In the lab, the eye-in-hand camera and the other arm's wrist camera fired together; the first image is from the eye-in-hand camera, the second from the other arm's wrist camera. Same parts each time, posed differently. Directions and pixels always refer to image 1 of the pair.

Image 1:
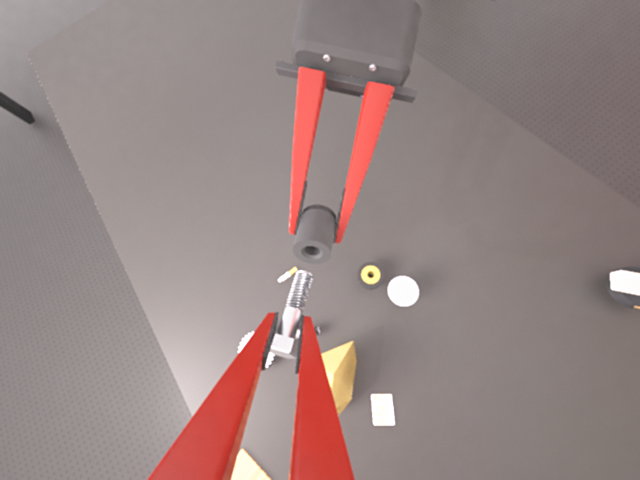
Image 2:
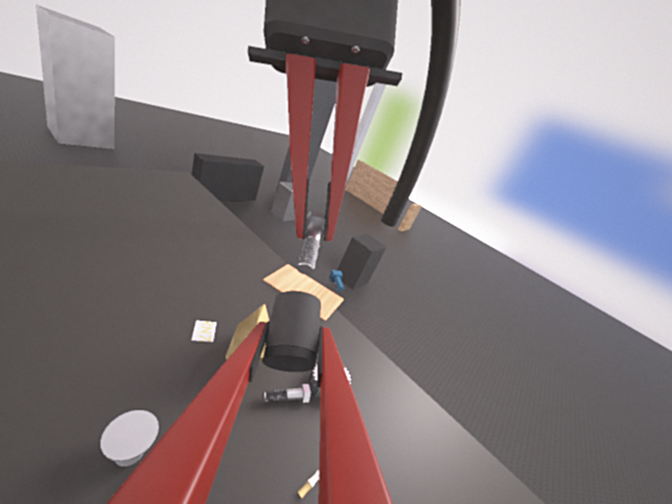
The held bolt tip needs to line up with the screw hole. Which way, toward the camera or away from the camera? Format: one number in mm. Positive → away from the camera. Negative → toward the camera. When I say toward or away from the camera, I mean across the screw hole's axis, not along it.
+4.0
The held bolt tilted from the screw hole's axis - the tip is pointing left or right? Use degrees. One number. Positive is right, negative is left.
+5
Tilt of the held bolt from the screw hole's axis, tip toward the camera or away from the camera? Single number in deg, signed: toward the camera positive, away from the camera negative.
+6
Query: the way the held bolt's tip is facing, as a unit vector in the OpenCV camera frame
[0.24, -0.80, 0.55]

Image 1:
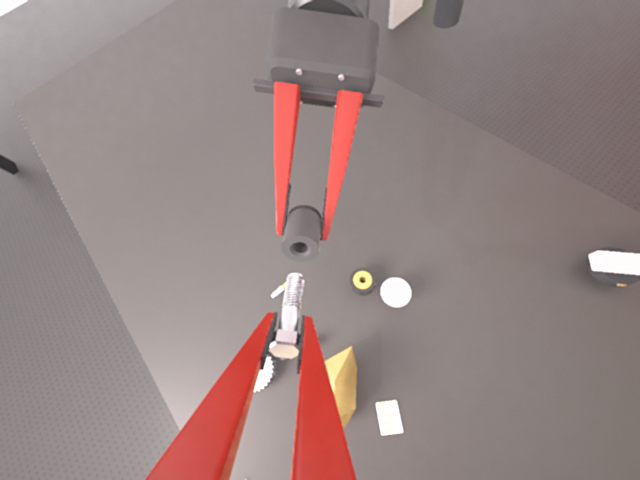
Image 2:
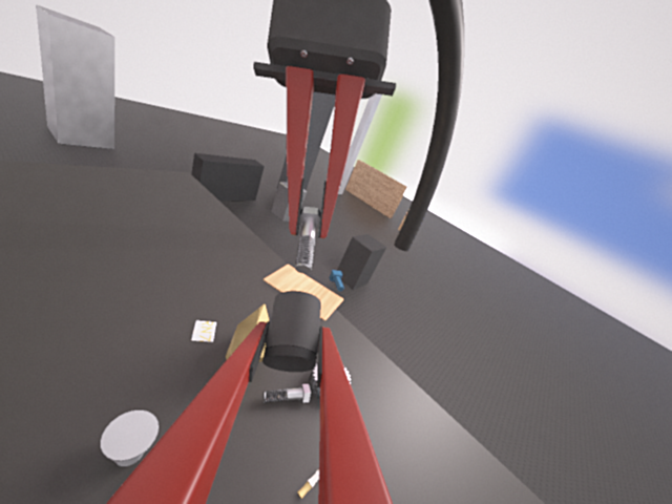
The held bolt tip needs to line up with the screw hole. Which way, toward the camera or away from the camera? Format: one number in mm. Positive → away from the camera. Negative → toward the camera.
-1.7
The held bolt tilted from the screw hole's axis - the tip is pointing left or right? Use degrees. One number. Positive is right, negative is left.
0
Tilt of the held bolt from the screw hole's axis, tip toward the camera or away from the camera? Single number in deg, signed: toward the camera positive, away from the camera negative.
-1
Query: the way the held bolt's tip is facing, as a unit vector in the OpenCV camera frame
[0.06, -0.69, 0.72]

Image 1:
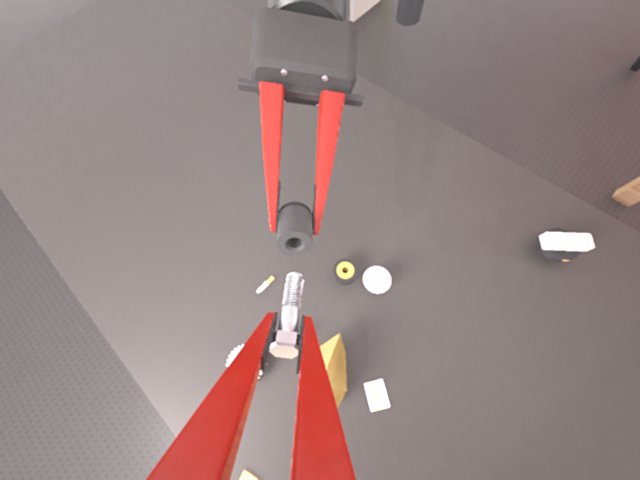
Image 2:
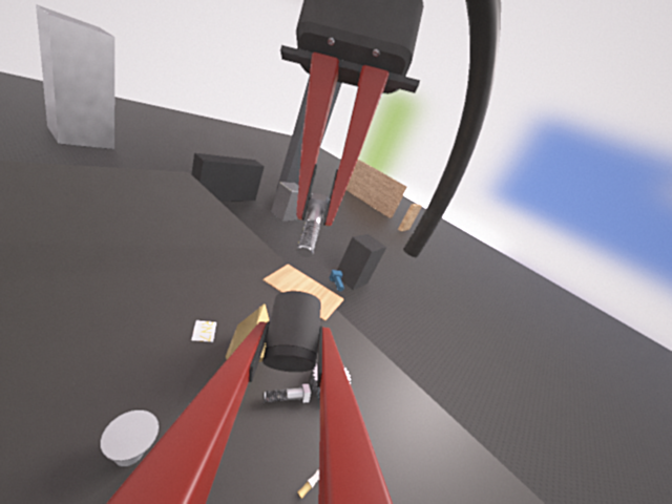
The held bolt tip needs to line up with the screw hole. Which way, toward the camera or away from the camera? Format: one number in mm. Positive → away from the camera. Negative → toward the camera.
+4.9
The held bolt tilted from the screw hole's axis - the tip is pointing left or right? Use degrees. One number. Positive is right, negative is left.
+6
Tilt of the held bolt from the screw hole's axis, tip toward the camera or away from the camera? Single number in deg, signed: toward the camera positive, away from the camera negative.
0
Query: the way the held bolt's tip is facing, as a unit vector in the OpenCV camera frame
[0.05, -0.71, 0.70]

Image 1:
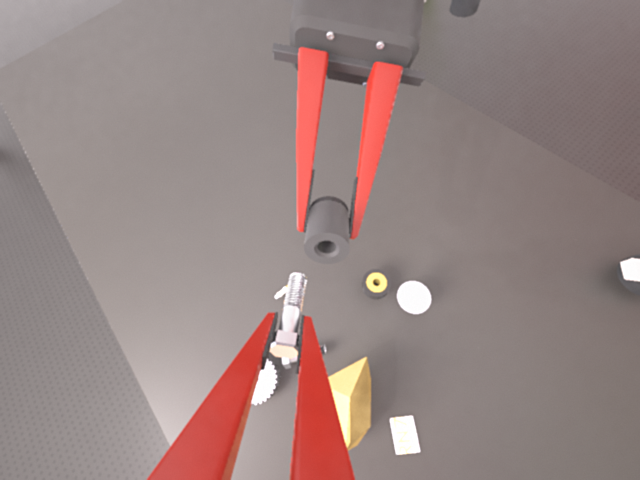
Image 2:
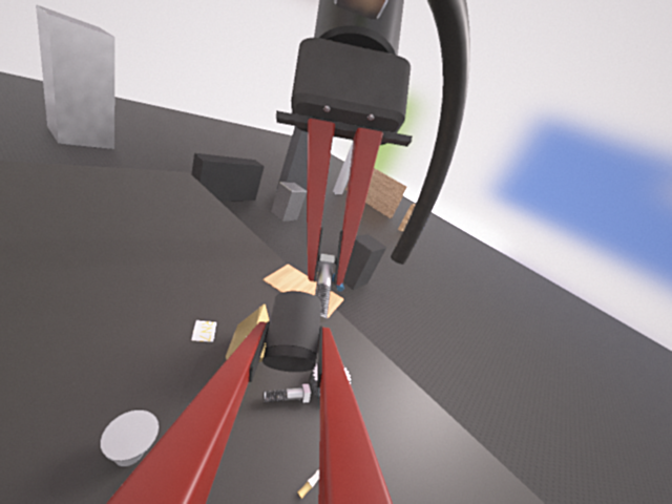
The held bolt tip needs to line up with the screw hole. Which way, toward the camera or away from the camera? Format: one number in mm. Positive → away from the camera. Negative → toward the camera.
-27.4
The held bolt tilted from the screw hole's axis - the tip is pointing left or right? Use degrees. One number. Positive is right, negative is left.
+3
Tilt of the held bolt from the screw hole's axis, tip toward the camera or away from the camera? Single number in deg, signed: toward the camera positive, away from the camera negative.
0
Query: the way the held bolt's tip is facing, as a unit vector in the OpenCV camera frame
[0.10, -0.71, 0.70]

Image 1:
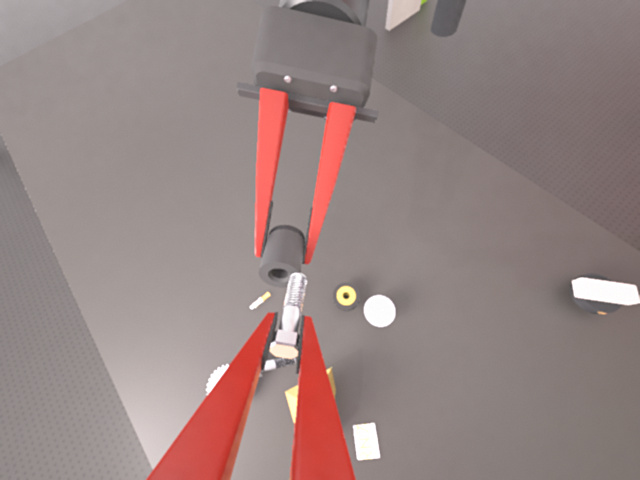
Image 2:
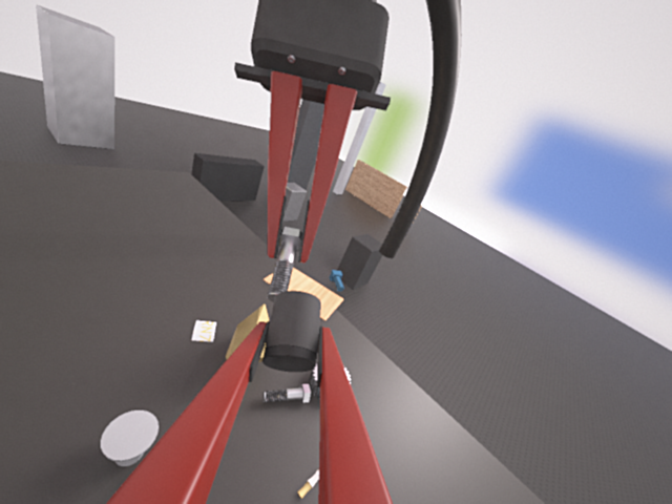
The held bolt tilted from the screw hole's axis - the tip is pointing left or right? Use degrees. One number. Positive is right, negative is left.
+3
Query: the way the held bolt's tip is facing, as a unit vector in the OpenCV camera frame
[0.10, -0.70, 0.71]

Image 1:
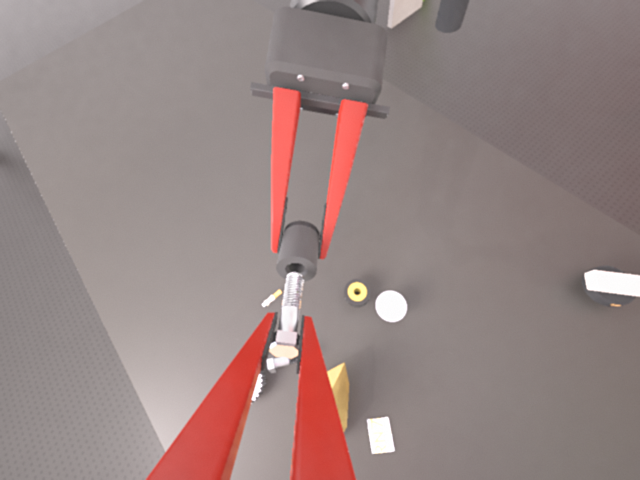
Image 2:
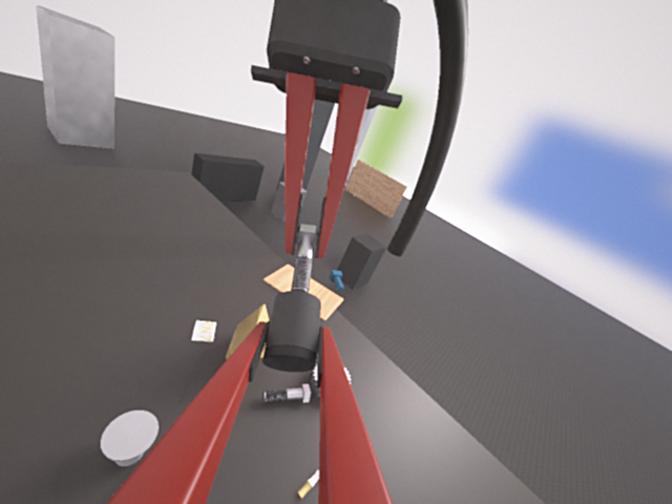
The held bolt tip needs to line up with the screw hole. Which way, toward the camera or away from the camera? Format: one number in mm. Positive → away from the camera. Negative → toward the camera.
0.0
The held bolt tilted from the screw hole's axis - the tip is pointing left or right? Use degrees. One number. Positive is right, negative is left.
0
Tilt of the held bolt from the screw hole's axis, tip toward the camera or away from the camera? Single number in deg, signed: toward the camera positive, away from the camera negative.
0
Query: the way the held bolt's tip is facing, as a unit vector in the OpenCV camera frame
[0.05, -0.71, 0.70]
